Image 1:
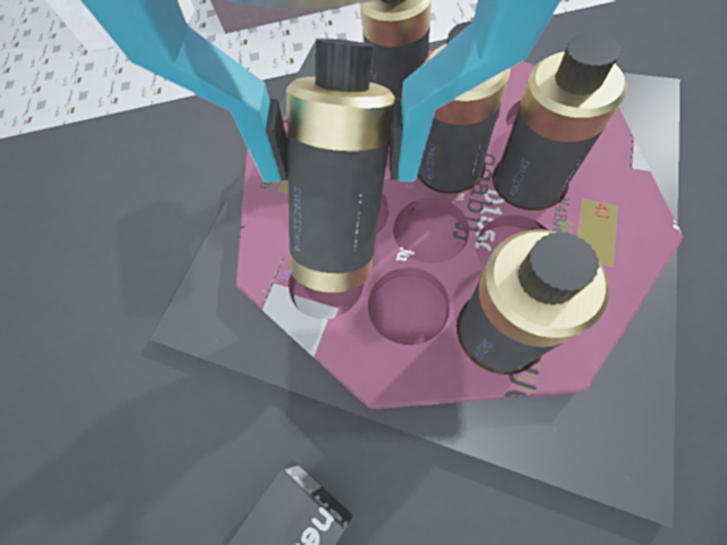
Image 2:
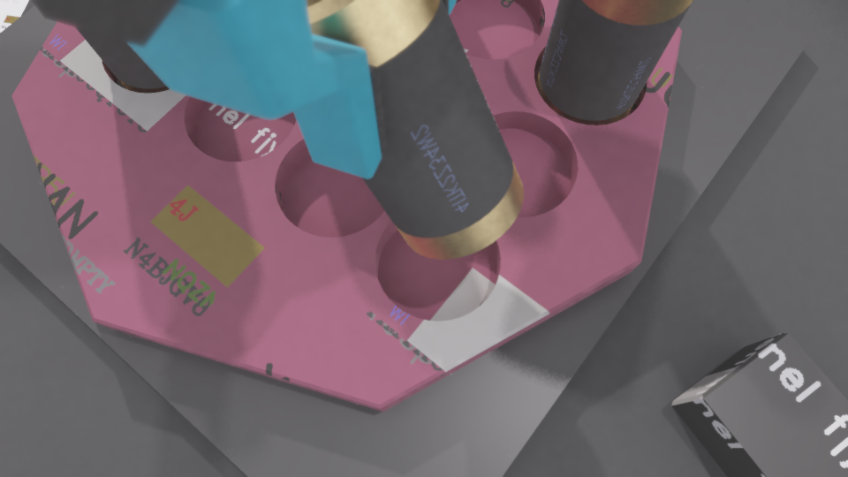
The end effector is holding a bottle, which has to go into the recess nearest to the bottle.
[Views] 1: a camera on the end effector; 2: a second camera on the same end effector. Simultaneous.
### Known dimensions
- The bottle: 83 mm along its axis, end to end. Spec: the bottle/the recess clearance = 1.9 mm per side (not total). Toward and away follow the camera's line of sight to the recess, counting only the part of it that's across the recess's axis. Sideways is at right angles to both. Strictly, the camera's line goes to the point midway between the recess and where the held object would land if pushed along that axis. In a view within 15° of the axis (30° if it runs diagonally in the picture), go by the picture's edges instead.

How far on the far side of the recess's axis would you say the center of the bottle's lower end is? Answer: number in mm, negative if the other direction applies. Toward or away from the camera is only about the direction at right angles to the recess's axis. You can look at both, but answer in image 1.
-7.3
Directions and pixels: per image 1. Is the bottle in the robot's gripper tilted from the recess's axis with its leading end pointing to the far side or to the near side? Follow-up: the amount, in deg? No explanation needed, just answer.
23° to the near side
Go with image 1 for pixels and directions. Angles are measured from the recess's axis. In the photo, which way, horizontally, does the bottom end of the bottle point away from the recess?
Left
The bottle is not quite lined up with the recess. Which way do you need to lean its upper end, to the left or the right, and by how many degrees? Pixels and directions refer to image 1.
To the left, 23°
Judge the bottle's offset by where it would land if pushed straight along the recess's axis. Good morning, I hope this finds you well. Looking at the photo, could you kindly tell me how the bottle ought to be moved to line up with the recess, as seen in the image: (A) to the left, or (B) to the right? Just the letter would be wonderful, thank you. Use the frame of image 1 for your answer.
A
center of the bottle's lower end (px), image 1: (330, 269)
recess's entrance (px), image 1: (325, 281)
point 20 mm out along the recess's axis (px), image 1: (317, 264)
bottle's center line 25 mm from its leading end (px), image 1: (333, 217)
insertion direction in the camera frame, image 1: [0.11, 0.41, 0.91]
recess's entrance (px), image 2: (437, 259)
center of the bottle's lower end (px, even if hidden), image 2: (464, 212)
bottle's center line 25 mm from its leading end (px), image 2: (426, 144)
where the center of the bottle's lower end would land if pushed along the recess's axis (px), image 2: (459, 243)
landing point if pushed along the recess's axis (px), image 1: (339, 289)
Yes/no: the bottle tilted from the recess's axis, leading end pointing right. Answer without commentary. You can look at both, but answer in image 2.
yes
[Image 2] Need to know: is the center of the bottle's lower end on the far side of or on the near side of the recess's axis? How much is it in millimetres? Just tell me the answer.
5.7 mm to the far side
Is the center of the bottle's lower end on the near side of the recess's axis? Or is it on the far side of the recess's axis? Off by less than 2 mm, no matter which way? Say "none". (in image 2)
far side
